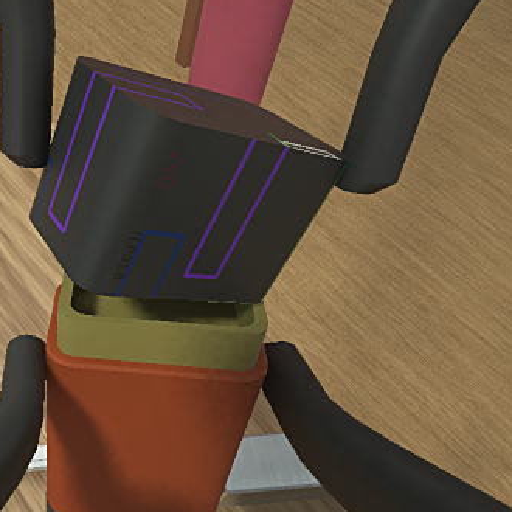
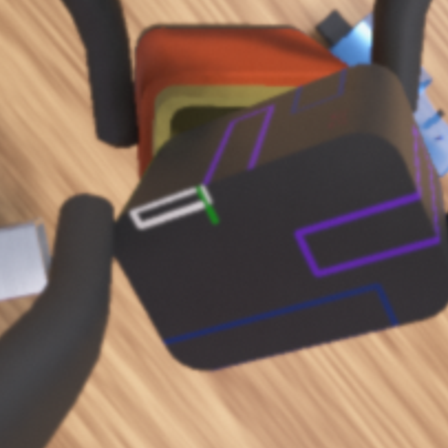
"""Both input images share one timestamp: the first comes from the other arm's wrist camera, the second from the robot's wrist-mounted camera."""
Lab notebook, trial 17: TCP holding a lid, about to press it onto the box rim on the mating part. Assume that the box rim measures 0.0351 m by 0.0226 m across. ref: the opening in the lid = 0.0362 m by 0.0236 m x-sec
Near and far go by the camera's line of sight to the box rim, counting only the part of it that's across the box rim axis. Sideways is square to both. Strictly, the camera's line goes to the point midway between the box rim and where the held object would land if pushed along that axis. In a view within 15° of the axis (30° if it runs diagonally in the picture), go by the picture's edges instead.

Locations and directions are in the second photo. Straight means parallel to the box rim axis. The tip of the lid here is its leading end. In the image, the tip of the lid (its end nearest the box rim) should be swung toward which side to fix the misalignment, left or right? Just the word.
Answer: left
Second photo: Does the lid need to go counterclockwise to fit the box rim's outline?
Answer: No
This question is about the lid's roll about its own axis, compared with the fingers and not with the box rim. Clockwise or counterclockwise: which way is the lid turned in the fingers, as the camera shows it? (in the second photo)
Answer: counterclockwise
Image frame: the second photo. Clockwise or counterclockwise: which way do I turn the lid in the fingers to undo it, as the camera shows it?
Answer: clockwise
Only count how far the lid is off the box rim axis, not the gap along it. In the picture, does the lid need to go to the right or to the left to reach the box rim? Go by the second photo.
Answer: It needs to go to the left.
